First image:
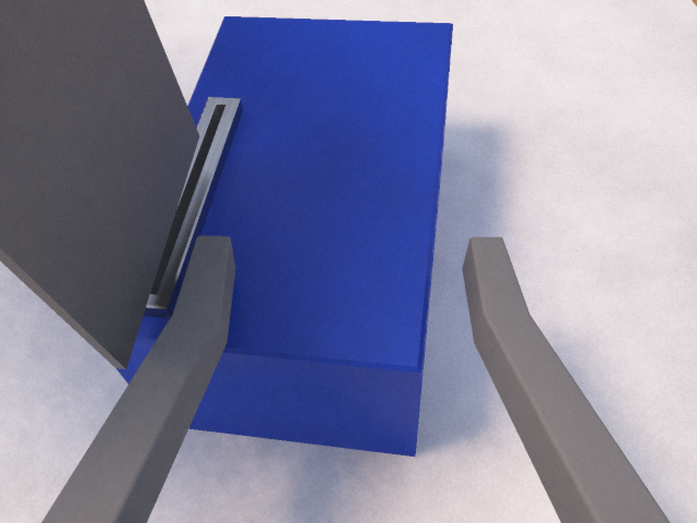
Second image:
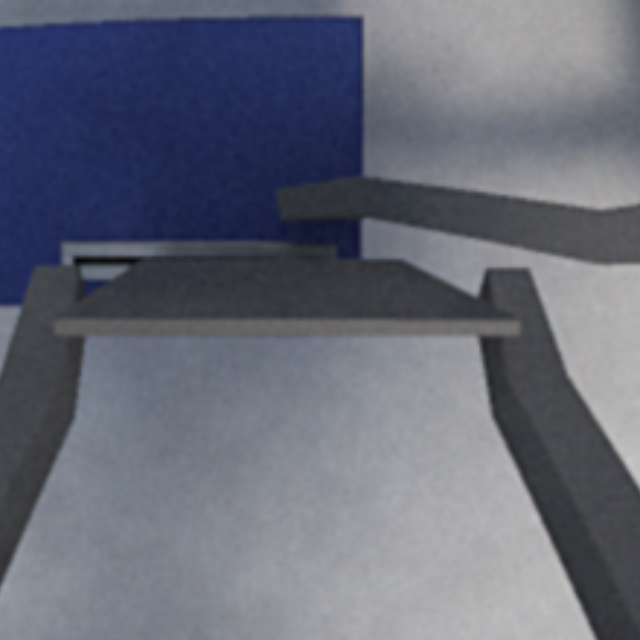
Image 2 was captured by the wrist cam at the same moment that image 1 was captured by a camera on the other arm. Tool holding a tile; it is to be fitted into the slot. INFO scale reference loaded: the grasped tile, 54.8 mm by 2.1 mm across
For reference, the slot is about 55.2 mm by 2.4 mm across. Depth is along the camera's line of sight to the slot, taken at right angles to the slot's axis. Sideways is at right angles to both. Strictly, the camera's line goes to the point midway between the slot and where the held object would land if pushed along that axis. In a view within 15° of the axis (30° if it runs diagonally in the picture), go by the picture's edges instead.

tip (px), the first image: [162, 241]
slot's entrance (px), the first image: [189, 189]
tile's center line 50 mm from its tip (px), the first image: [43, 47]
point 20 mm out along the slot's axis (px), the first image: [163, 121]
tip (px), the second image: [272, 262]
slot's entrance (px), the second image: [194, 261]
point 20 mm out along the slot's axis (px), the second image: [179, 269]
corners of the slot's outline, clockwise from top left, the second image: [72, 255], [322, 257], [322, 268], [73, 266]
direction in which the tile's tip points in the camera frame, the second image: [-0.02, -0.14, 0.99]
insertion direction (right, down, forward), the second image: [0.08, -0.14, 0.99]
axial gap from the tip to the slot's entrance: 3.7 mm
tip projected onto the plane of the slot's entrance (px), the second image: [274, 261]
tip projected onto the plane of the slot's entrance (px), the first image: [167, 252]
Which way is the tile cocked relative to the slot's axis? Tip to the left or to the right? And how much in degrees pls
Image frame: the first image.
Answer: right, 3.1°
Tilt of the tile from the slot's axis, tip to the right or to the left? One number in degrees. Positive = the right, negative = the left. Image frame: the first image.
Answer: 3.1
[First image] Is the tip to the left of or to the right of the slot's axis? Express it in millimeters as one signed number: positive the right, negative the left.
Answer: -9.6
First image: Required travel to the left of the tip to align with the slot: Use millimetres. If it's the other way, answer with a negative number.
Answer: -9.6
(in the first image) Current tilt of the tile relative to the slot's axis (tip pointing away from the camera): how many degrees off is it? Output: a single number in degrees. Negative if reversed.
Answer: 4.6
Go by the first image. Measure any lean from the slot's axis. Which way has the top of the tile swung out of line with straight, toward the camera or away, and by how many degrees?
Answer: Toward the camera, 4.6°
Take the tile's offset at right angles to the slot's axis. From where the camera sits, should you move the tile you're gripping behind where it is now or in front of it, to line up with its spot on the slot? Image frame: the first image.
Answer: Behind
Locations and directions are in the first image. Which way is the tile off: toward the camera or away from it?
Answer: Toward the camera, 14.4 mm.
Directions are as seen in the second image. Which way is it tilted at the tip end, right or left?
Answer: left
